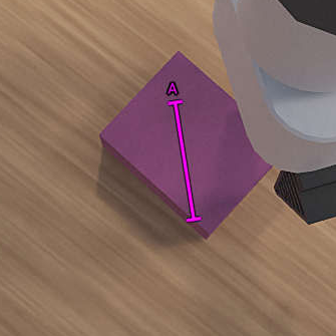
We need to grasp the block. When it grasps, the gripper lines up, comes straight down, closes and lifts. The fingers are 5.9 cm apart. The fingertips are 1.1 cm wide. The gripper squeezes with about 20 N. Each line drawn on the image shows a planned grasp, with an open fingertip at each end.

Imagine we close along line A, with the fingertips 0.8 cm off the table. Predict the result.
A finger hits the block on the way in.
